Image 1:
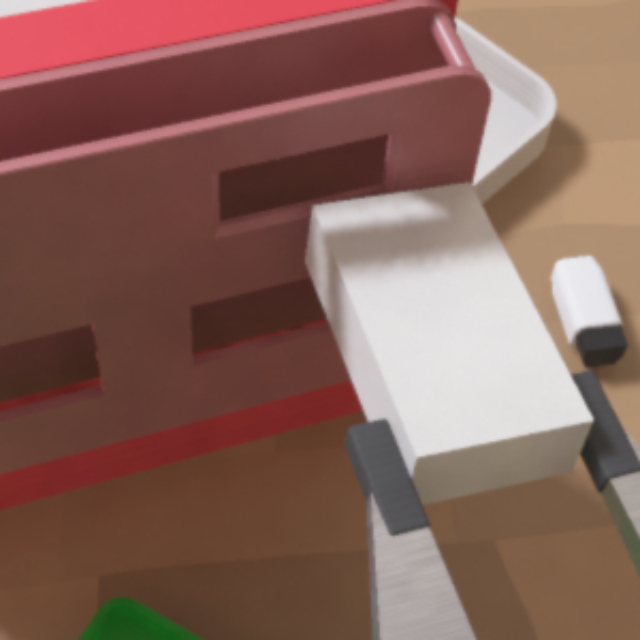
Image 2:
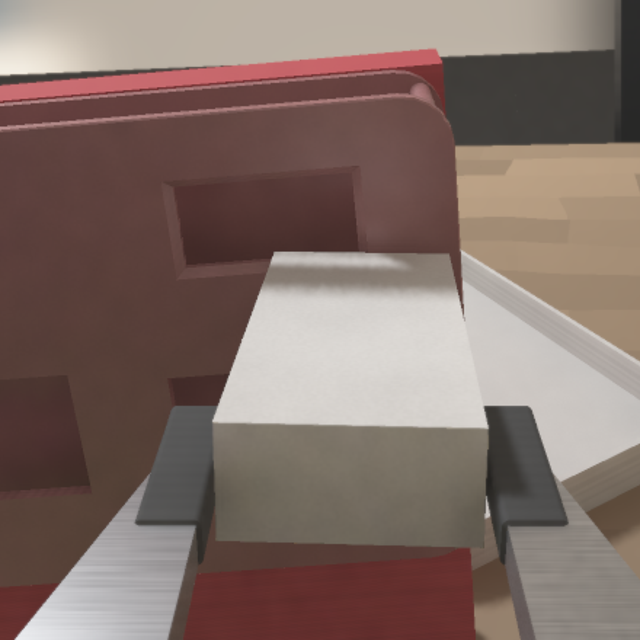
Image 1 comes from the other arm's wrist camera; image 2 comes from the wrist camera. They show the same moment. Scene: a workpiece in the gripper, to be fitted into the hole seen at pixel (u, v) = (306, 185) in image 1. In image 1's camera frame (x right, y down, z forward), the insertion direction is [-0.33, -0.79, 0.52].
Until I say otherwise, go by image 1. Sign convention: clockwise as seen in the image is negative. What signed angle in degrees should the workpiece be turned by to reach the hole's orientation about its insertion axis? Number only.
5
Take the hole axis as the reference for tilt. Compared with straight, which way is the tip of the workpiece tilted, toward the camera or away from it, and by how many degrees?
Away from the camera, 6°
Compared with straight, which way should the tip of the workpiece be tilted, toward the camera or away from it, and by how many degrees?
Toward the camera, 6°
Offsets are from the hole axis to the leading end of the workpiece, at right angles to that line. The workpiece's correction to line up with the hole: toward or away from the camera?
Toward
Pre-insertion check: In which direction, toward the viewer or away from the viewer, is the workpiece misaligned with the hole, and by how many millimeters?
Away from the viewer, 22 mm
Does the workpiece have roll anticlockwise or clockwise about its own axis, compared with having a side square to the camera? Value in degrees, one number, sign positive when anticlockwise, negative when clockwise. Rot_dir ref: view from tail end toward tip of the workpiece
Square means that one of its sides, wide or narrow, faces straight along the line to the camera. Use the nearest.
-24
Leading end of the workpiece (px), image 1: (386, 221)
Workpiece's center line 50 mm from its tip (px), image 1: (462, 386)
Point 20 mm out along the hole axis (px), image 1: (335, 255)
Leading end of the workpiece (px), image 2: (361, 292)
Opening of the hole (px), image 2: (266, 223)
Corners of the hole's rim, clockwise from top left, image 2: (171, 189), (351, 174), (359, 257), (184, 271)
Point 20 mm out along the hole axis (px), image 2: (256, 264)
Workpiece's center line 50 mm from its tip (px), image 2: (354, 409)
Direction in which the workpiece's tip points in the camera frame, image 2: [0.04, -0.18, 0.98]
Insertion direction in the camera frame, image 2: [0.00, -0.29, 0.96]
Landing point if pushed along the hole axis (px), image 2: (361, 286)
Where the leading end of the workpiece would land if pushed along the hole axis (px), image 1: (382, 212)
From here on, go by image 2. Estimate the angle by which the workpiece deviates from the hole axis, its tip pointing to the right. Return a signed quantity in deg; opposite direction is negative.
3
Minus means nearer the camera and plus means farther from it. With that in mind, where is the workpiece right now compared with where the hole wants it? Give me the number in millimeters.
+13 mm
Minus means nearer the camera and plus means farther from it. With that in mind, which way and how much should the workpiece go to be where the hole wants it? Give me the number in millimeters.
-13 mm
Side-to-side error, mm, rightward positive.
23 mm
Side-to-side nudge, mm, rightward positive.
-23 mm
